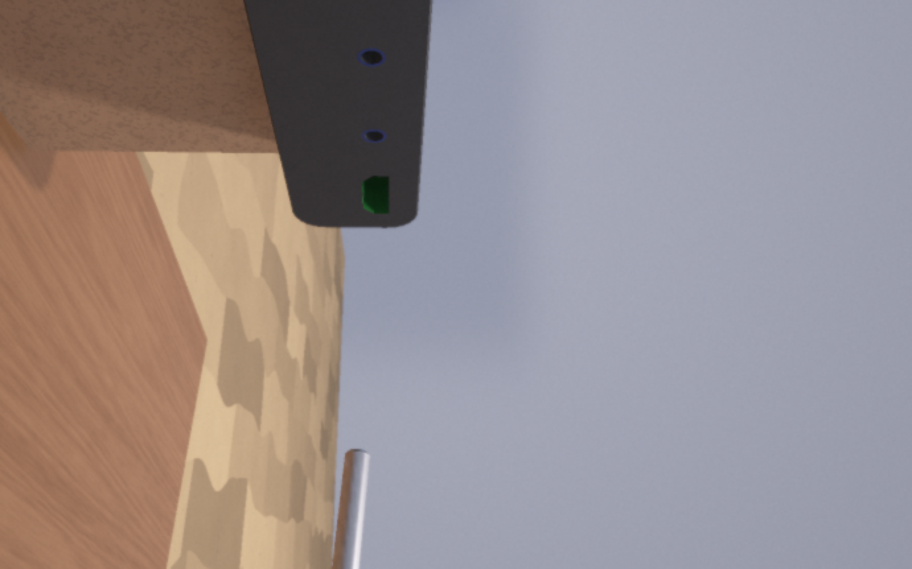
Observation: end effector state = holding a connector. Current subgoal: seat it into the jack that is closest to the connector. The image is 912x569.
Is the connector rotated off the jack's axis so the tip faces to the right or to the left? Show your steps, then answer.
Tip at (357, 451)
10 mm back along its center line: (350, 518)
If it were straight, that would be at (355, 519)
The difference has a component of 4.9 px to the left
At about 6.58 px/mm, that's 4.9 / 6.58 = 0.7 mm
Its back end leans asin(0.7 / 10) = 4° that way, so its tip points to the right
Answer: Right

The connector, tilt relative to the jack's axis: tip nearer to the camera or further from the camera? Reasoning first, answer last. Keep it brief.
Tip at (357, 451)
10 mm back along its center line: (350, 518)
If it were straight, that would be at (355, 519)
The difference has a component of 0.8 px nearer to the camera
At about 0.79 px/mm, that's 0.8 / 0.79 = 1.0 mm
Its back end leans asin(1.0 / 10) = 6° that way, so its tip points further from the camera
Answer: Further

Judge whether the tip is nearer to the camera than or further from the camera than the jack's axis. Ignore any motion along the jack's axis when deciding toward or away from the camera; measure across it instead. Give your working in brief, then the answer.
Tip at (357, 451), jack at (371, 57)
Gap along the axis ≈ 84.2 mm
Pushed straight in, it lands at (371, 42)
Its miss has a component of 15.2 px nearer to the camera
Scale that way ≈ 2.96 px/mm
Offset = 15.2 / 2.96 = 5.1 mm
Answer: Nearer

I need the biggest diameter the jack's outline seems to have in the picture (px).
22 px

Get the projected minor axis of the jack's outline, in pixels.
14 px

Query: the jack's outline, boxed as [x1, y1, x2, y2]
[360, 50, 382, 64]

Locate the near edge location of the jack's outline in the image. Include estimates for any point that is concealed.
(371, 50)

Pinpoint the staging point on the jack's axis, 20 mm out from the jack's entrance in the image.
(369, 133)

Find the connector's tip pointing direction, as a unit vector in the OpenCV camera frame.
[0.07, -0.80, 0.59]
